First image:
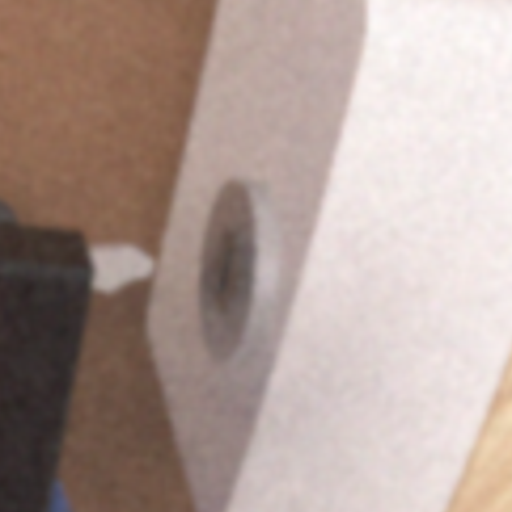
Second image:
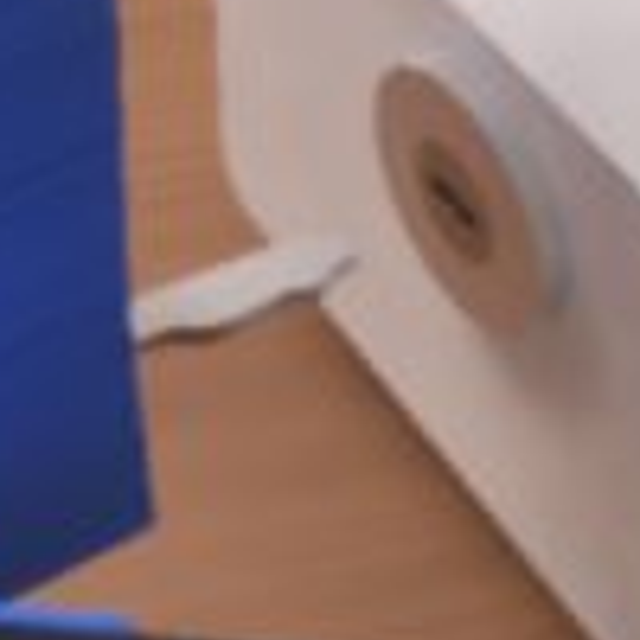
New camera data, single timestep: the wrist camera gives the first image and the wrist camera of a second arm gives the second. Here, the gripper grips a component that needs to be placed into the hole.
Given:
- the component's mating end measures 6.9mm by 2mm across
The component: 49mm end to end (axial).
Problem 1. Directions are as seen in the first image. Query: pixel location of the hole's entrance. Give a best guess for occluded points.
x=226, y=270
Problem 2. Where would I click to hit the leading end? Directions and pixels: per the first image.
x=149, y=265
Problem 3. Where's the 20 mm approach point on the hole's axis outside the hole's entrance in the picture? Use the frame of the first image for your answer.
x=89, y=260
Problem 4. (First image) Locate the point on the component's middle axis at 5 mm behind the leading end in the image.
x=116, y=267
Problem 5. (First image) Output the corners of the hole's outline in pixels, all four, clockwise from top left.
x=229, y=246, x=233, y=254, x=222, y=294, x=219, y=286
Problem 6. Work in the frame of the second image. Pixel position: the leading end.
x=351, y=254
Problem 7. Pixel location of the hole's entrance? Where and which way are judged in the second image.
x=454, y=202
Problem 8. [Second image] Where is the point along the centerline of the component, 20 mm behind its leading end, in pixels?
x=165, y=325
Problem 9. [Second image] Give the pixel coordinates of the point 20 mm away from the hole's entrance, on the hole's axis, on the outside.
x=269, y=292
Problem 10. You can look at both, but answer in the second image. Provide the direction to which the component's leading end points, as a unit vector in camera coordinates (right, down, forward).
[0.80, -0.22, 0.55]
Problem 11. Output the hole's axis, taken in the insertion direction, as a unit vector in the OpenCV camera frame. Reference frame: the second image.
[0.85, -0.35, 0.41]
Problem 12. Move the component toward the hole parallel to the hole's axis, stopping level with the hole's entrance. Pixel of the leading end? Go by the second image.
x=454, y=203
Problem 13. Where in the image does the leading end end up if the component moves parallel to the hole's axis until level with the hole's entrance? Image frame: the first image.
x=225, y=270
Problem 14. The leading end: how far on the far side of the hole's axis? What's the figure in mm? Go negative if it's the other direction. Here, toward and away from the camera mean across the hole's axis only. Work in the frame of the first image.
0.1
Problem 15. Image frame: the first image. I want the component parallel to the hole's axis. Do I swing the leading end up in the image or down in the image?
Down
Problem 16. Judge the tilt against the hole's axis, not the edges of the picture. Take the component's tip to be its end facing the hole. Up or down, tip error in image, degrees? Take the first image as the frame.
Up 8°
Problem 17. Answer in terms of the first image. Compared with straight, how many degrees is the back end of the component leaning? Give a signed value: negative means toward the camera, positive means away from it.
-8°
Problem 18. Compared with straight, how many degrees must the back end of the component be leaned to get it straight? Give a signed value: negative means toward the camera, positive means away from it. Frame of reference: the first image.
+8°
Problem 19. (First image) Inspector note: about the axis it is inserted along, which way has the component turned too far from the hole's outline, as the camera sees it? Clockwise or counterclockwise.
counterclockwise
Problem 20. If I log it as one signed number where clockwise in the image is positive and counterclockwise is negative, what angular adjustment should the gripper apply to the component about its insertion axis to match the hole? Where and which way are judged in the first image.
8°
